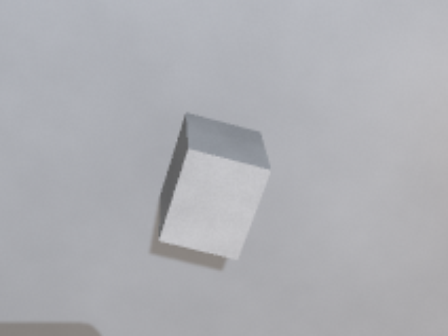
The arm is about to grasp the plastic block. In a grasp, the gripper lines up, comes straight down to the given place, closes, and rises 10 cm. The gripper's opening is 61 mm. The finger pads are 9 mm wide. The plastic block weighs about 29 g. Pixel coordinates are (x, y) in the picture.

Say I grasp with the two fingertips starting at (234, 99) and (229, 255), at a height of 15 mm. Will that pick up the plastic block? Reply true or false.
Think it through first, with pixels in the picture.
Way in: clear.
The fingers overlap it by 18 mm from their tips.
Width at the pads: 38 mm
Once gripped, the pads press on it about 5° from head-on.
Weight: about 29 g
Center of mass: (211, 184), 9 mm horizontally from the middle of where it's gripped
The pads can hold that.
Answer: true
